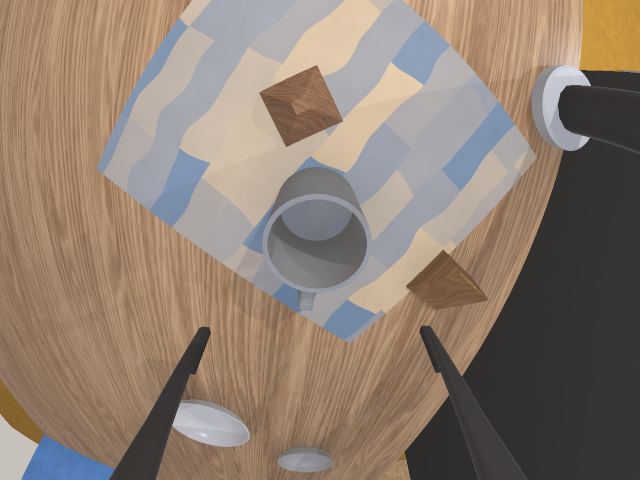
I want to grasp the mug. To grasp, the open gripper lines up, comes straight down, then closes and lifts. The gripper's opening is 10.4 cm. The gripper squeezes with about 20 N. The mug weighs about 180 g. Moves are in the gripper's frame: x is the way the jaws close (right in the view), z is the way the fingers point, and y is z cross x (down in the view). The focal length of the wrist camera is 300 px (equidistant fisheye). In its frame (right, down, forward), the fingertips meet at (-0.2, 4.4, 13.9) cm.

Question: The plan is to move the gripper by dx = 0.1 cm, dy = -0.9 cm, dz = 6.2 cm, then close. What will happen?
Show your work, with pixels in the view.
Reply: Open fingertips: (235, 254) and (395, 254)
Their height above the table: 8.8 cm
Way in: clear.
Between the pads: nothing. They close 0.6 cm short of it.
Answer: The fingers miss it, and close on air.

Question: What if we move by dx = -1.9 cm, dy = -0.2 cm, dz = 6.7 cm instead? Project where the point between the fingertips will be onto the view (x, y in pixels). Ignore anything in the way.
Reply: (285, 261)

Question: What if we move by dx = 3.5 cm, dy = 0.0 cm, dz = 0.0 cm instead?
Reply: (387, 330)
